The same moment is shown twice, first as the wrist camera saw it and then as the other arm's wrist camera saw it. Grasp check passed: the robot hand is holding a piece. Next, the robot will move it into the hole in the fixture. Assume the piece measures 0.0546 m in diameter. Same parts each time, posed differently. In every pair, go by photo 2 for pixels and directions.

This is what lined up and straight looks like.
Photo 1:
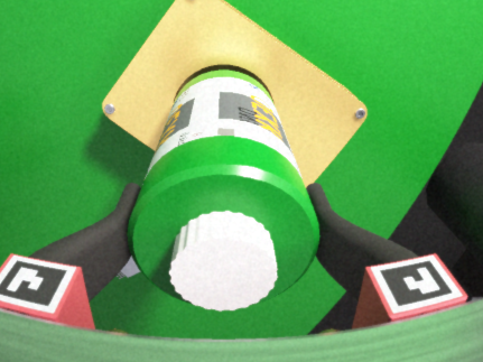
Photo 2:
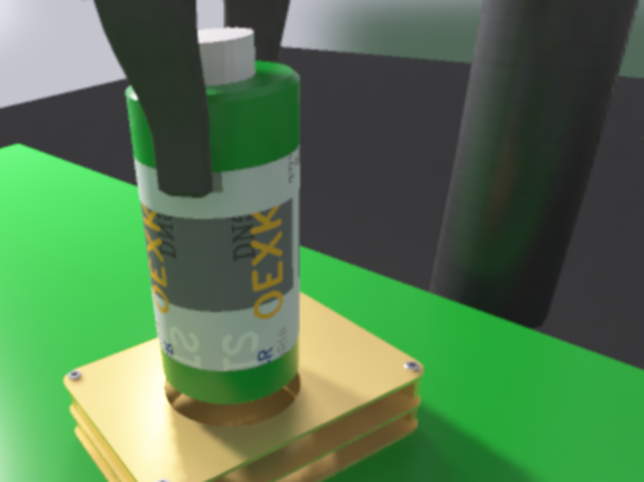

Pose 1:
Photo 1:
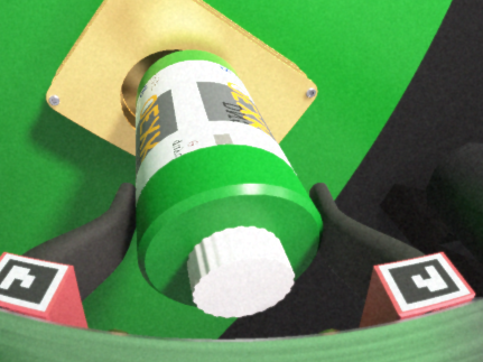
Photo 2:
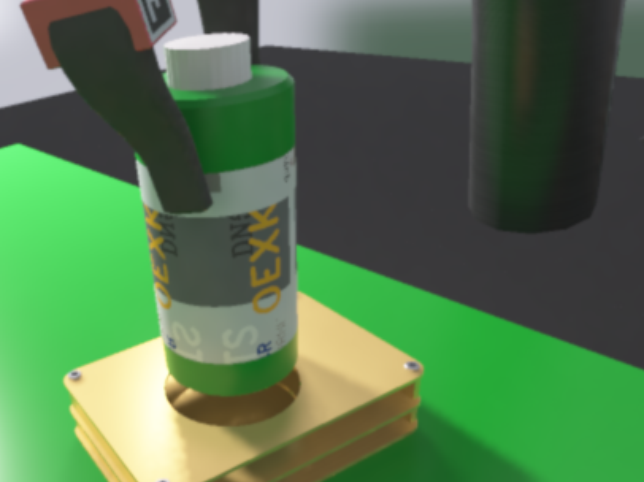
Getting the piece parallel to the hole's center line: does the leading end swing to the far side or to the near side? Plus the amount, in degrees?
0°
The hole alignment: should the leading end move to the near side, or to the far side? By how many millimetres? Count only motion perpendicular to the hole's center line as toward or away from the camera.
9 mm to the near side
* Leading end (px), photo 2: [231, 358]
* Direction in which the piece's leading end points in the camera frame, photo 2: [0.09, 0.85, 0.52]

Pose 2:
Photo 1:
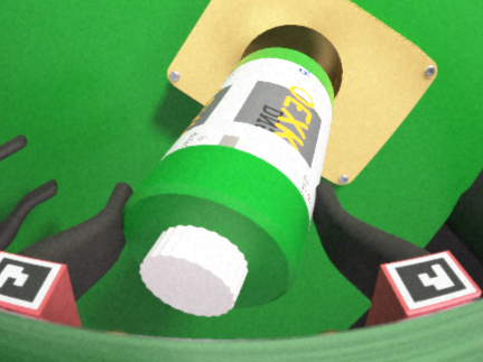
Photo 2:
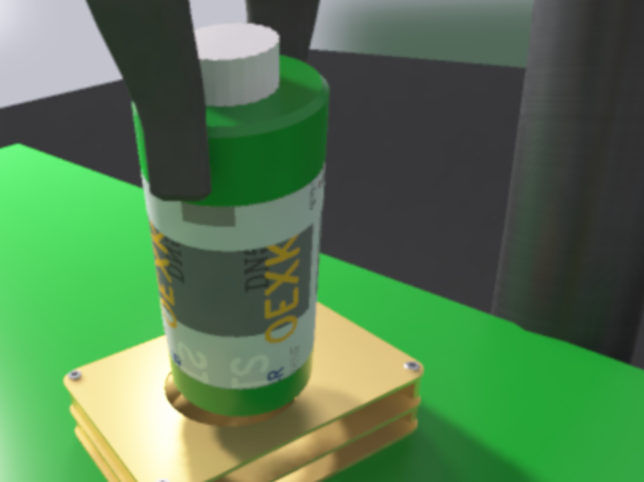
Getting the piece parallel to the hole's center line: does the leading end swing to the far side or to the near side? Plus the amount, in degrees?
11° to the near side
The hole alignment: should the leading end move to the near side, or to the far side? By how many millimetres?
7 mm to the far side
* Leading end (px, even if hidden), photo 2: [241, 365]
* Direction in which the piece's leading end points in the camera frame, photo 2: [0.08, 0.74, 0.67]

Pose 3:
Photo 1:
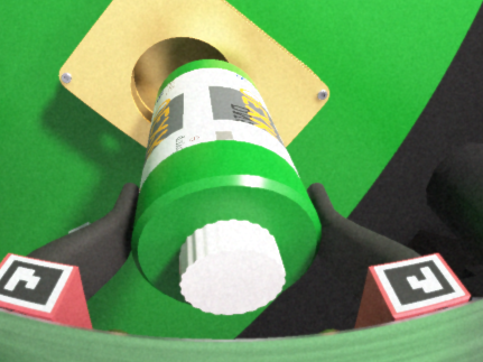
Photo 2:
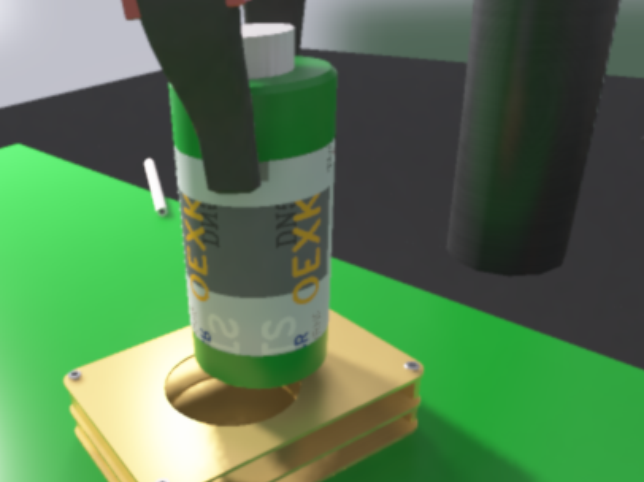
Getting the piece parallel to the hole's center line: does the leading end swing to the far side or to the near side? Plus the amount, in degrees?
0°
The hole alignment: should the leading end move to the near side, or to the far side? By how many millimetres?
10 mm to the near side
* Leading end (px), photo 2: [260, 351]
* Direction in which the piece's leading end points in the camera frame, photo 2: [0.08, 0.85, 0.52]
